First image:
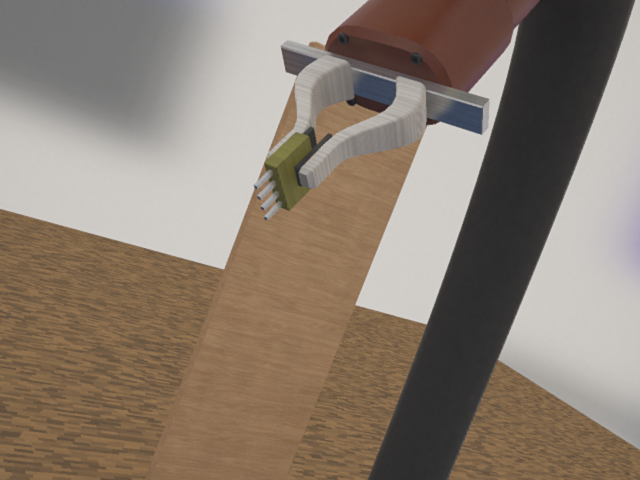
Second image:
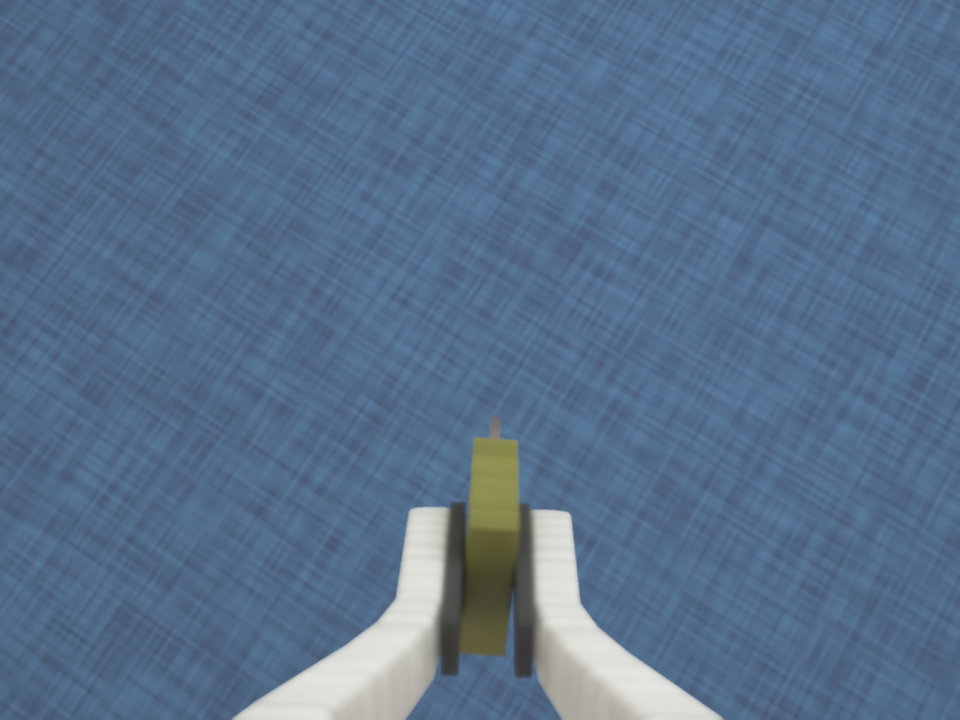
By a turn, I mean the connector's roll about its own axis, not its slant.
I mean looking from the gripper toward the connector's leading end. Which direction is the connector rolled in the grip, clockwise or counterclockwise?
Clockwise
